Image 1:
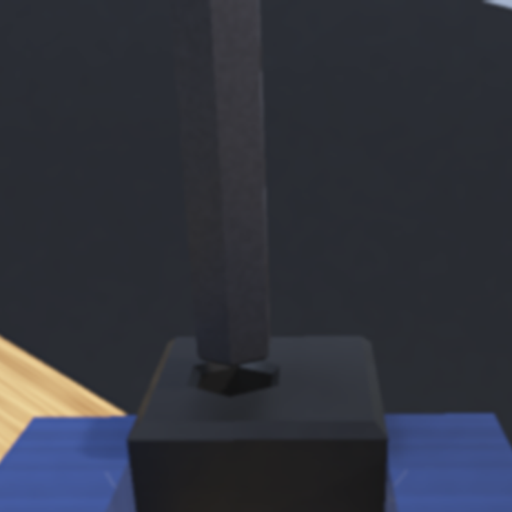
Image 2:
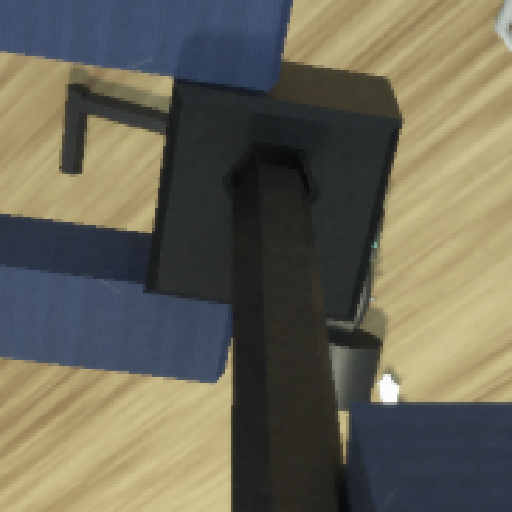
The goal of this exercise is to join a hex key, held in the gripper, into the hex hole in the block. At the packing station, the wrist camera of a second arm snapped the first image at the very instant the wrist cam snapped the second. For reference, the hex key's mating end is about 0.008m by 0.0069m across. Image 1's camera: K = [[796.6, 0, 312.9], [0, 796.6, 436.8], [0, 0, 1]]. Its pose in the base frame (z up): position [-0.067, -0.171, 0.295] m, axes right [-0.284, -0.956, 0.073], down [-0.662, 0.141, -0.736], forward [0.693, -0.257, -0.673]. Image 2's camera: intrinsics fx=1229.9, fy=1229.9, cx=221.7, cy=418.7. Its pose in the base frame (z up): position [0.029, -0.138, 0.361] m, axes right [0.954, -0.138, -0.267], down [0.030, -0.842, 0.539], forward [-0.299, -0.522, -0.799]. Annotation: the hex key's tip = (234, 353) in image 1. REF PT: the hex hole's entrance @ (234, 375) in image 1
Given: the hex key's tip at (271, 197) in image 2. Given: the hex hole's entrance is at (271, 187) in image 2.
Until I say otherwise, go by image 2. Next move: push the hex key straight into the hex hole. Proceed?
Yes. It's lined up and straight, so push it straight in.
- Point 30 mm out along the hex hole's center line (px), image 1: (216, 45)
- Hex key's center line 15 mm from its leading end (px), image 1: (226, 200)
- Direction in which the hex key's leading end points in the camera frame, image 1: [0.00, 0.88, 0.47]
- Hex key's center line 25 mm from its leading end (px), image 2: (278, 307)
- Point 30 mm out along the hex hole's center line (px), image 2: (280, 320)
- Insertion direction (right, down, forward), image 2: [0.01, -0.53, 0.85]
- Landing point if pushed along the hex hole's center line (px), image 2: (271, 188)
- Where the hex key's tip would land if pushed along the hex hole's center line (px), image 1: (236, 375)
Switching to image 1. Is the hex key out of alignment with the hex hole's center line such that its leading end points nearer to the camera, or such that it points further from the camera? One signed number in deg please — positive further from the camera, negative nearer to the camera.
0
